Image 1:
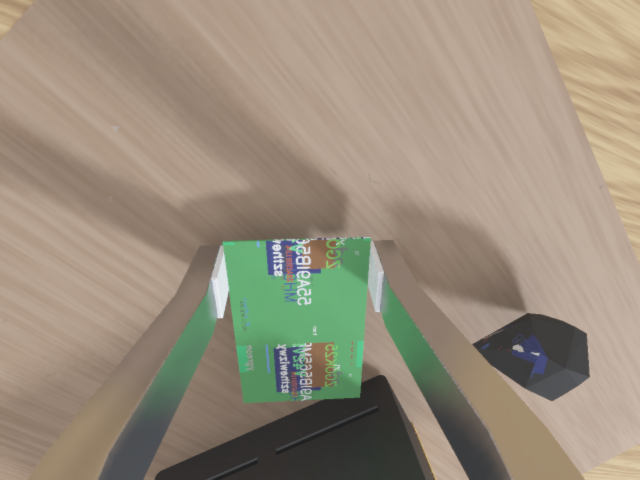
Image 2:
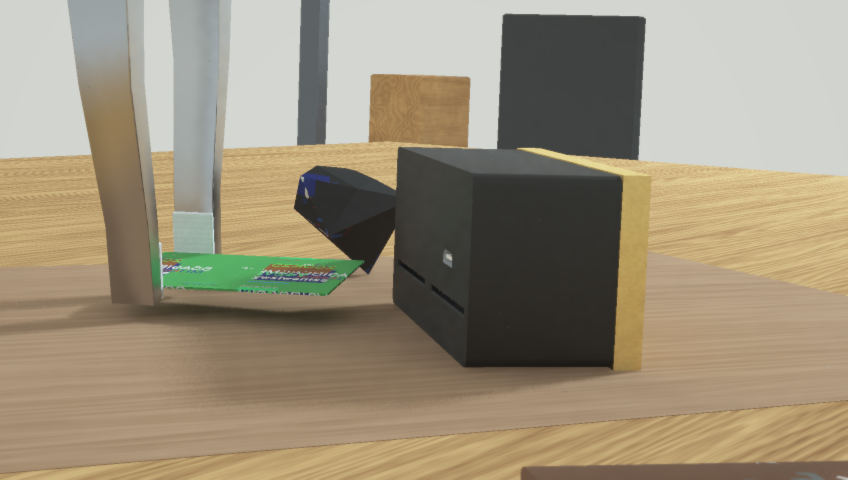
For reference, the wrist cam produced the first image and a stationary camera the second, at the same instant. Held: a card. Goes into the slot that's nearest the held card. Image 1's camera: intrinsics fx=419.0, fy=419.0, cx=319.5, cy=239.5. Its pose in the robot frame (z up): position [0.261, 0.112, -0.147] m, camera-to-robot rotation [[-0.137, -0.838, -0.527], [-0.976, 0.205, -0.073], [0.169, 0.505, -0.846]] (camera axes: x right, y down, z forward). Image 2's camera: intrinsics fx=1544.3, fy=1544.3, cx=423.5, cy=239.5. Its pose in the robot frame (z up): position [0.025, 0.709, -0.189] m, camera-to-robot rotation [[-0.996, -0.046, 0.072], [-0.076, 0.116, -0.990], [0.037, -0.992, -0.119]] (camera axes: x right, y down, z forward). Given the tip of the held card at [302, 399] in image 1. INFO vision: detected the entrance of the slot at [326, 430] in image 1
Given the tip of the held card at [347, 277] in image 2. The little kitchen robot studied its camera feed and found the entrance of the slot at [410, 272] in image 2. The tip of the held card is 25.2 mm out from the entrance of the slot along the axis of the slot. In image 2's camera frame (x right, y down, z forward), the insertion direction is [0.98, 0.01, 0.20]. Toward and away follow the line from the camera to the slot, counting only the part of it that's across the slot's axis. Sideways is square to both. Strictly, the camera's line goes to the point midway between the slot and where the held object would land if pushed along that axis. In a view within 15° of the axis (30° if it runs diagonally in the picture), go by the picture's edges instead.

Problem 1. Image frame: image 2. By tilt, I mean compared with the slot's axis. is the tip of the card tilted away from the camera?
no
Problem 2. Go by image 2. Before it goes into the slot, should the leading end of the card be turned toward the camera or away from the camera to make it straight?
away
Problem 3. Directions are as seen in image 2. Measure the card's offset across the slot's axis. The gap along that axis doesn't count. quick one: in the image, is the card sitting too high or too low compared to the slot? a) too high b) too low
b
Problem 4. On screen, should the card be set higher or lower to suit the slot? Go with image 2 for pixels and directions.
higher
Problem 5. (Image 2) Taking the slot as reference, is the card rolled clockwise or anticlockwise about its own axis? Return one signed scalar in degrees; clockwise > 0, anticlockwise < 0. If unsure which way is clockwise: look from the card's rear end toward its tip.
6.0
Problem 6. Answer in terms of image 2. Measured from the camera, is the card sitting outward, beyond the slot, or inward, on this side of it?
Inward
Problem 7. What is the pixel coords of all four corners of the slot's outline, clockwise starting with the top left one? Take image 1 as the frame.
[277, 449], [375, 407], [376, 410], [277, 453]
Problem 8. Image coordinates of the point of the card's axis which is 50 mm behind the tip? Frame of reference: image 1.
[299, 316]
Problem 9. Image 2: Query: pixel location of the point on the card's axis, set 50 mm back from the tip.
[224, 271]
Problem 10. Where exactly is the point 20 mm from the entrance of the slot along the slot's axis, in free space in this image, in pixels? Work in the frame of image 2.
[359, 271]
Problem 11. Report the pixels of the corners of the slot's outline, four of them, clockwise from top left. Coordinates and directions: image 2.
[398, 260], [424, 280], [424, 285], [398, 265]
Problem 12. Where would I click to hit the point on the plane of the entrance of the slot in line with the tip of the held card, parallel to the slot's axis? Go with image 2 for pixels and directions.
[410, 278]
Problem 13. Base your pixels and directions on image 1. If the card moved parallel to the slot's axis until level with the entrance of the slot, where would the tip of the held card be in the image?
[323, 427]
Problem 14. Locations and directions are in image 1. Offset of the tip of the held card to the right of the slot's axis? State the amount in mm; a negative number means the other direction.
-0.3
